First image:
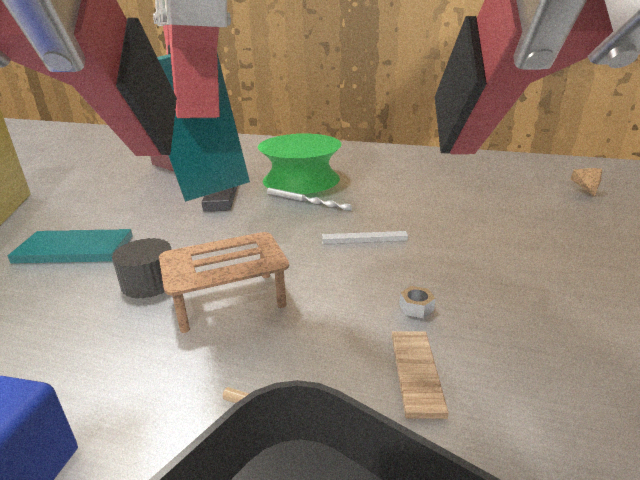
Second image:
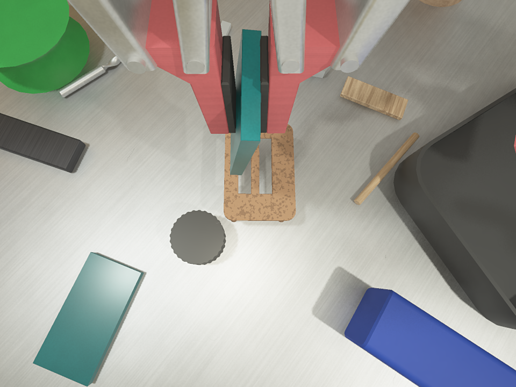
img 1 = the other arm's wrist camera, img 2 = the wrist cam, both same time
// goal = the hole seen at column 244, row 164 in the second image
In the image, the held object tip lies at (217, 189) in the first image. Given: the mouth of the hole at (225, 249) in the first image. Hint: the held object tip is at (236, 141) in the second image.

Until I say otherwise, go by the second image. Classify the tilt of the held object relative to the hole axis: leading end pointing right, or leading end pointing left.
left
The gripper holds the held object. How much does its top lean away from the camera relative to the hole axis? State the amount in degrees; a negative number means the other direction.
-9
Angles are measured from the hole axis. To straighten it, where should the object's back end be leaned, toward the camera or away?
It should be leaned away from the camera.
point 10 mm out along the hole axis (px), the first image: (223, 233)
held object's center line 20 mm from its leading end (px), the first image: (206, 155)
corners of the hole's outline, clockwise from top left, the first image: (190, 253), (255, 240), (259, 246), (192, 260)
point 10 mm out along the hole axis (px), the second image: (245, 159)
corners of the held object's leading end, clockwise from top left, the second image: (231, 108), (242, 109), (241, 175), (230, 174)
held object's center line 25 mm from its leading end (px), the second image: (240, 127)
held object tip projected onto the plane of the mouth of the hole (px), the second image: (237, 163)
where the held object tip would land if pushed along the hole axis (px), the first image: (225, 245)
